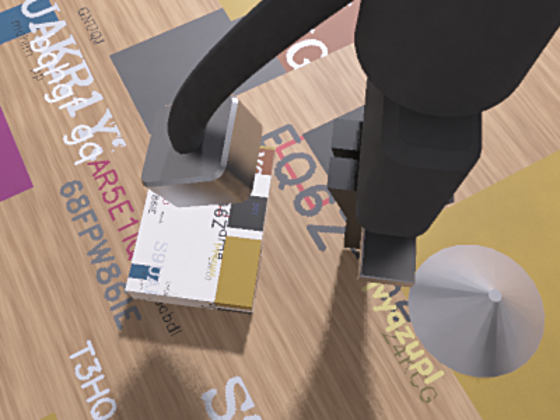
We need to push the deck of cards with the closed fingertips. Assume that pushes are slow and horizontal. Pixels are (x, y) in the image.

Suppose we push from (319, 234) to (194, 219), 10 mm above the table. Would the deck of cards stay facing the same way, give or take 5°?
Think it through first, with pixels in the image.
In the image, it goes mostly left.
The center of mass is at (205, 221).
The push's line passes through the center of mass.
Pushing left, through the center of mass, slides it with almost no turn.
Answer: Yes
